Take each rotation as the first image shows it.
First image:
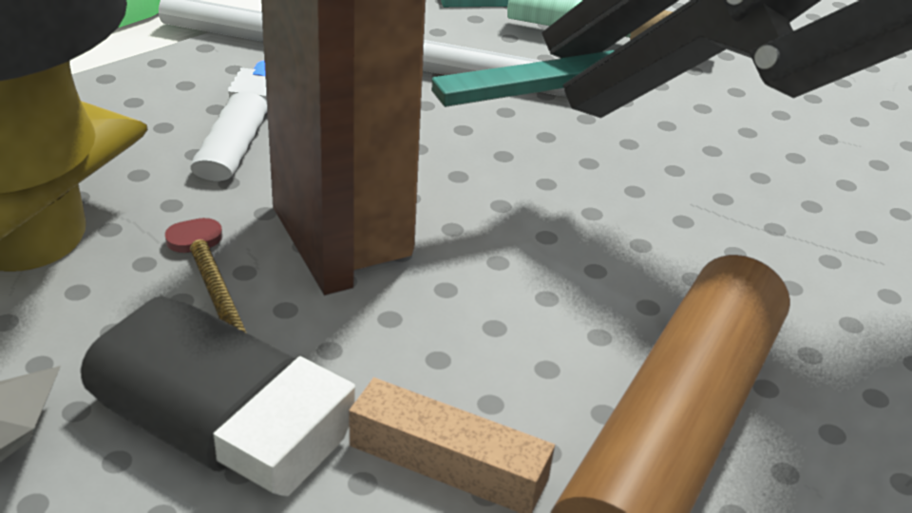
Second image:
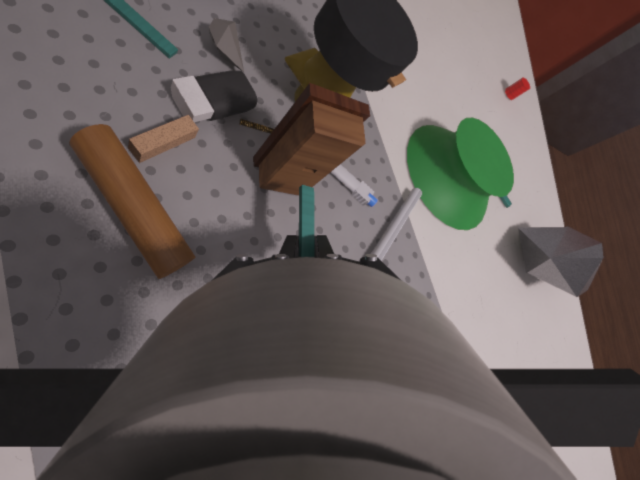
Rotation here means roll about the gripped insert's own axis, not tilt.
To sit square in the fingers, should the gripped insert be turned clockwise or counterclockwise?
clockwise

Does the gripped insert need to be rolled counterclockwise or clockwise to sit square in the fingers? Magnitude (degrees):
31° clockwise
